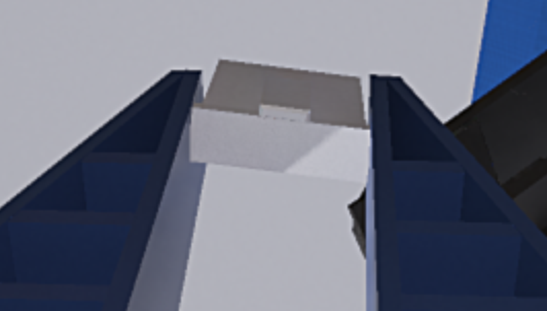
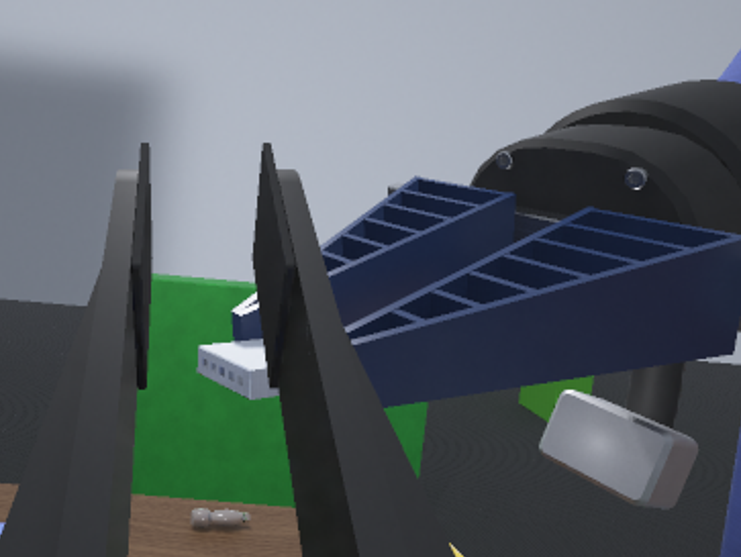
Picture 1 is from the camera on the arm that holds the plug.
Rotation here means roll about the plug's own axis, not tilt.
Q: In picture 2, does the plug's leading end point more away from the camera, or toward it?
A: Toward

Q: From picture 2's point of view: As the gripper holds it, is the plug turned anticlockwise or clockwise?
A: Anticlockwise
